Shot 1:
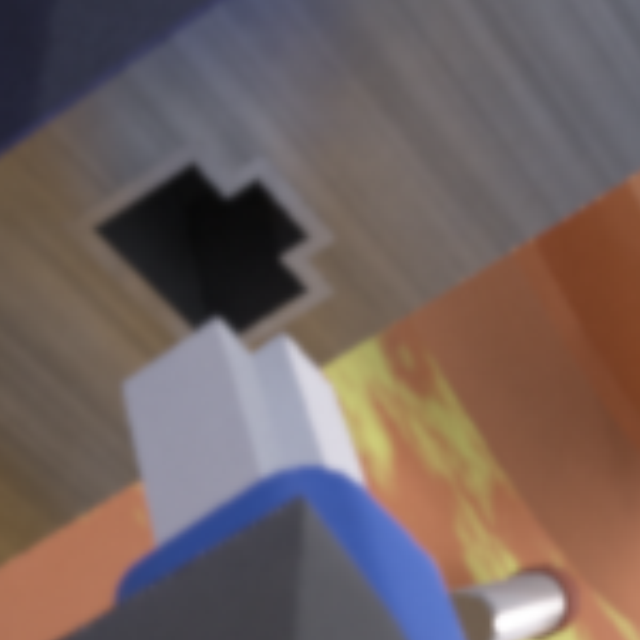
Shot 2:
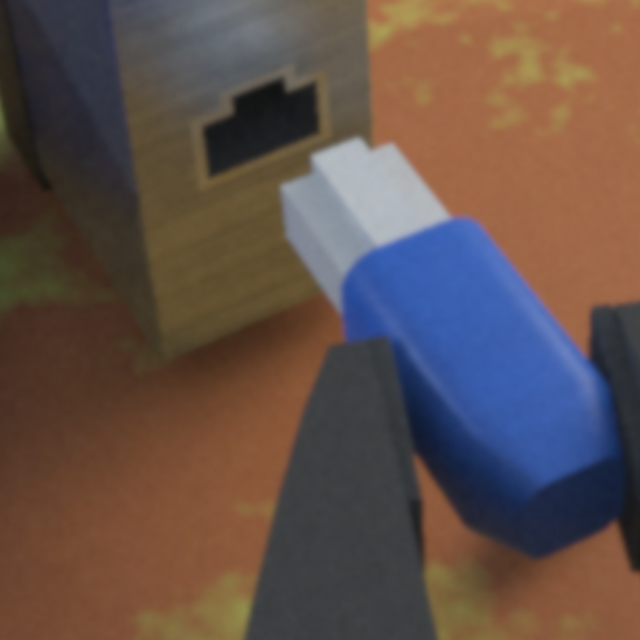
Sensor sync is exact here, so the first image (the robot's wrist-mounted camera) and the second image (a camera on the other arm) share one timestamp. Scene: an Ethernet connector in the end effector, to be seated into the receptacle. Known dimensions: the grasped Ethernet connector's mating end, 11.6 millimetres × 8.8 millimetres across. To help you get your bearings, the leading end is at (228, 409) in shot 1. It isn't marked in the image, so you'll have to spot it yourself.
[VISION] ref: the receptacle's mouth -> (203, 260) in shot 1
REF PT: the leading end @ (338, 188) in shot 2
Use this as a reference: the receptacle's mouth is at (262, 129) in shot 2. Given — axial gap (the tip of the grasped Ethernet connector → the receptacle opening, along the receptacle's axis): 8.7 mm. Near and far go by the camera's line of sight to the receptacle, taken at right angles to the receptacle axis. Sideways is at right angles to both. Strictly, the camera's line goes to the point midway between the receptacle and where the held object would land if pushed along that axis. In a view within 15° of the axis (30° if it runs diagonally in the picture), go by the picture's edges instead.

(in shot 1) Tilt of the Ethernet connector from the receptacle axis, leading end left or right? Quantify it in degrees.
Left, 2°
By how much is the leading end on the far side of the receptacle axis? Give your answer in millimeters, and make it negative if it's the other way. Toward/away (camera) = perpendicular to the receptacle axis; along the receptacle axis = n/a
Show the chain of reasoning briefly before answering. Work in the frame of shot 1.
Shot 1: leading end at (228, 409), receptacle at (203, 260)
Shot 2: leading end at (338, 188), receptacle at (262, 129)
Let g be the gap along the axis, d the offset away from shot 1's camera, and s the offset to the right in shot 1
s ≈ -0.4 mm
In shot 1 it looks 8.6 mm out along the axis: 0.62 g + 0.79 d = 8.6
In shot 2 it looks 2.4 mm across the axis (right is positive): 0.68 d + 0.74 s = 2.4
Solving: g = 8.8 mm, d = 4.0 mm
Answer: 4.0
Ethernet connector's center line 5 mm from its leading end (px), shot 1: (243, 464)
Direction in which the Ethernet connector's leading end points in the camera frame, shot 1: [-0.20, -0.65, 0.74]
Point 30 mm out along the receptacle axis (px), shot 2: (418, 338)
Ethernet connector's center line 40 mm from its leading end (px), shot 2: (554, 481)
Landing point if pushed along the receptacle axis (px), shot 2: (295, 132)
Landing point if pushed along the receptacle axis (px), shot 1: (208, 314)
